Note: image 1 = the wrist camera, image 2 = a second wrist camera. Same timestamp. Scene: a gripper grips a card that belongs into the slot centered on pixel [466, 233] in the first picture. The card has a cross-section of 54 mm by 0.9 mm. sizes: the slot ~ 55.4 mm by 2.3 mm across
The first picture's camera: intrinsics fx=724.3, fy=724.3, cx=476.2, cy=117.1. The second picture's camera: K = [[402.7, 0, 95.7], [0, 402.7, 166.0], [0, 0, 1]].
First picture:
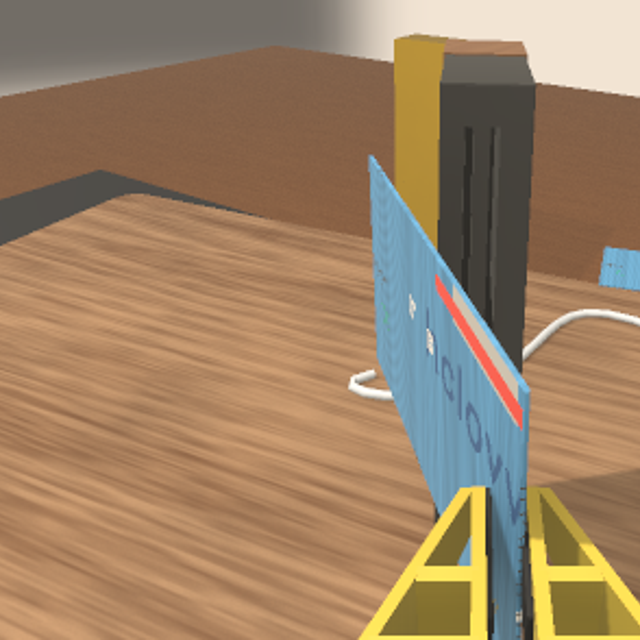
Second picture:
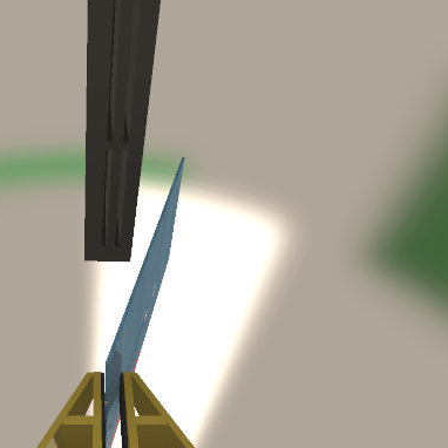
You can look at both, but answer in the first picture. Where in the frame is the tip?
x=374, y=260

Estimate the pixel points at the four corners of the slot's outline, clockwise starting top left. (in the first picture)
x=464, y=127, x=474, y=127, x=468, y=331, x=459, y=330

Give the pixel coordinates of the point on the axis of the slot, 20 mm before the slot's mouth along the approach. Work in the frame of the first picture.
x=465, y=270

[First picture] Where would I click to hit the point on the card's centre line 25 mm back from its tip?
x=402, y=316

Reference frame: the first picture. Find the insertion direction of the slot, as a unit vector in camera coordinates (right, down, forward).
[0.00, -0.27, 0.96]

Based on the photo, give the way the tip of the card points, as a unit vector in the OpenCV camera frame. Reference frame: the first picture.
[-0.35, -0.29, 0.89]

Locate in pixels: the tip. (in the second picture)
x=175, y=212

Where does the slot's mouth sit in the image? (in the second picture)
x=120, y=203

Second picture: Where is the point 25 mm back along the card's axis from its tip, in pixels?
x=161, y=253

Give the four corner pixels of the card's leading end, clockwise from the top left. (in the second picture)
x=182, y=159, x=184, y=160, x=169, y=256, x=167, y=255

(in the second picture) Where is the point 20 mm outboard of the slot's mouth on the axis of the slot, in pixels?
x=123, y=237

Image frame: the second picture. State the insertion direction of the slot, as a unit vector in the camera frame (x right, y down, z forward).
[0.00, -0.59, 0.81]

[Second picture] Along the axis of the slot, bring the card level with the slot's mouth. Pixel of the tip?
x=172, y=198

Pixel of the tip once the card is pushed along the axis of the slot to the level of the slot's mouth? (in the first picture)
x=379, y=244

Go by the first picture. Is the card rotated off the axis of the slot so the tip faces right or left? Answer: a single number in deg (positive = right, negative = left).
-21

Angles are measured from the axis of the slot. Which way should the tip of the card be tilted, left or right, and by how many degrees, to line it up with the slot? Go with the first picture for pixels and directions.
Right, 21 degrees

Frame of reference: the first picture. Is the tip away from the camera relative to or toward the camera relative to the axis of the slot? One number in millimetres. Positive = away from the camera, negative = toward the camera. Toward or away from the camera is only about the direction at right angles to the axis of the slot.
+7

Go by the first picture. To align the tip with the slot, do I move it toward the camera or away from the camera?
Toward

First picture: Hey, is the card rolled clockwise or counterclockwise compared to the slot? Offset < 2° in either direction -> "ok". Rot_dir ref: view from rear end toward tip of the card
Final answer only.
ok

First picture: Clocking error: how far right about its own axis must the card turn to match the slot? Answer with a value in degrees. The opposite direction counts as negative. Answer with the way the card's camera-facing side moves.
+2

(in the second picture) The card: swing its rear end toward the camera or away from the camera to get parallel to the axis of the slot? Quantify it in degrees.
6° away

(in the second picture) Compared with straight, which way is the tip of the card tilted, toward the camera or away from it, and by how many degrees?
Away from the camera, 6°
